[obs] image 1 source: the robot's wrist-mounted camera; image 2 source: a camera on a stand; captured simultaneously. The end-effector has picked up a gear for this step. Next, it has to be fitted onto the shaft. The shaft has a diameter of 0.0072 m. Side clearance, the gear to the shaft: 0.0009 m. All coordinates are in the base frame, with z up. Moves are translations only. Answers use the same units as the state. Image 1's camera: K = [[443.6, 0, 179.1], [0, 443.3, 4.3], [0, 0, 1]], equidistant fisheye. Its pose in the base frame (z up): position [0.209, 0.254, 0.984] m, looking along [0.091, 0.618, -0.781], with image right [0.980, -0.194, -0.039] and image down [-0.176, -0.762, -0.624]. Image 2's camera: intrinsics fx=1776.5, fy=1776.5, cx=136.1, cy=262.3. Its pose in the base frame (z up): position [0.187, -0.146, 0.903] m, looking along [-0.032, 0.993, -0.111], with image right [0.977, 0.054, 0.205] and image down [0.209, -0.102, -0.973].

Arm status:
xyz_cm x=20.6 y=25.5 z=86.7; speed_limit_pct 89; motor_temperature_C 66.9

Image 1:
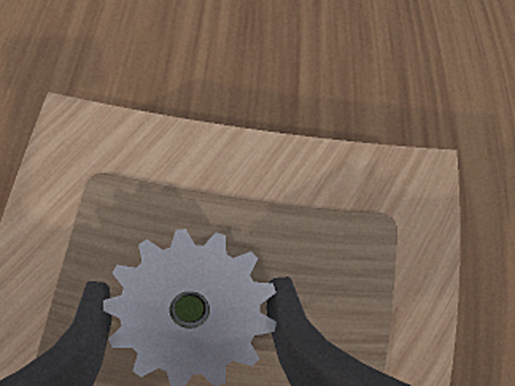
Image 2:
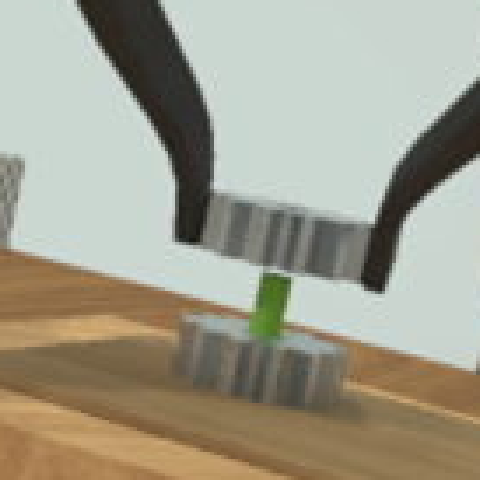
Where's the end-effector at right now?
x=20.6 y=25.5 z=86.7

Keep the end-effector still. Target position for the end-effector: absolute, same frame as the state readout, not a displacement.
x=20.6 y=25.5 z=86.7
